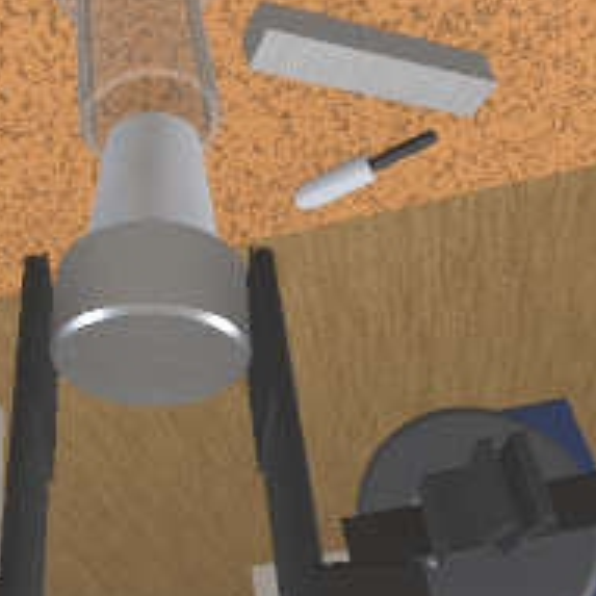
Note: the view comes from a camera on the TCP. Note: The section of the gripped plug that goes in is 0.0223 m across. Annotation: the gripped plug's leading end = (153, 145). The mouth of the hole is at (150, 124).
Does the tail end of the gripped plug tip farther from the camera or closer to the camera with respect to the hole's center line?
farther

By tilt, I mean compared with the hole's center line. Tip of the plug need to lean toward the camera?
No

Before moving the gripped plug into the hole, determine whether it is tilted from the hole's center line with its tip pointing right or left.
right

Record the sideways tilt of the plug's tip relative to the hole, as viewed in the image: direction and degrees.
Right, 5°
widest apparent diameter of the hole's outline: 122 px
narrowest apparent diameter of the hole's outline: 91 px
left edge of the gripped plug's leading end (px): (106, 147)
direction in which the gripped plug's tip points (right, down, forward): [0.01, -0.80, 0.60]
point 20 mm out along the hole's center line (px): (159, 201)
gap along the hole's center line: 6.3 mm
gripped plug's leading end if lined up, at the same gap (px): (153, 147)
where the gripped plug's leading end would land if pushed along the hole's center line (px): (150, 122)
